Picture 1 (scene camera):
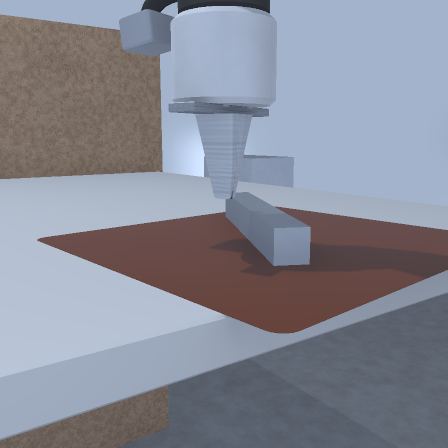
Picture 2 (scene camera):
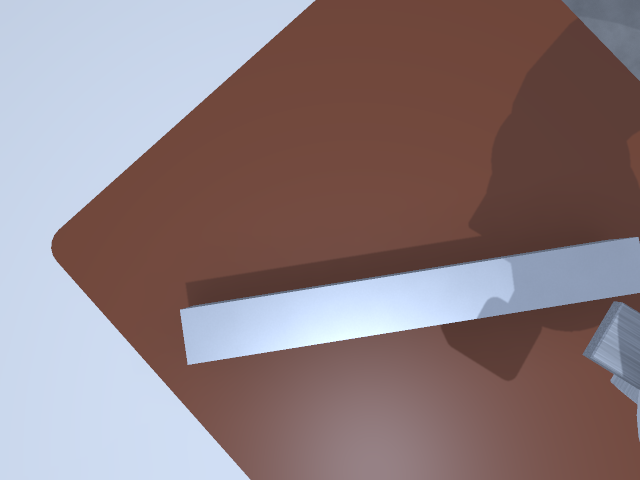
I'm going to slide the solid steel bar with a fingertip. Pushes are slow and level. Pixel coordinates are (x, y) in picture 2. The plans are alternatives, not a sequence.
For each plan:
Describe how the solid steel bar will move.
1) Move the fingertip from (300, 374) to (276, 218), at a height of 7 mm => It slides, and turns clockwise by about 35° (seen from above).
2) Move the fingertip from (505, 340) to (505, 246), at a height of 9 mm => It slides, and turns counterclockwise by about 20° (seen from above).
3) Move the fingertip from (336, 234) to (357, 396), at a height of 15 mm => It slides, and turns counterclockwise by about 30° (seen from above).
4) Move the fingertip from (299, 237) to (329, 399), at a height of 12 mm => It slides, and turns counterclockwise by about 30° (seen from above).
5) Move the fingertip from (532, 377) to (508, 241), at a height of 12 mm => It slides, and turns counterclockwise by about 20° (seen from above).
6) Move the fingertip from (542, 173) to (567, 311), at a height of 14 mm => It slides, and turns clockwise by about 15° (seen from above).
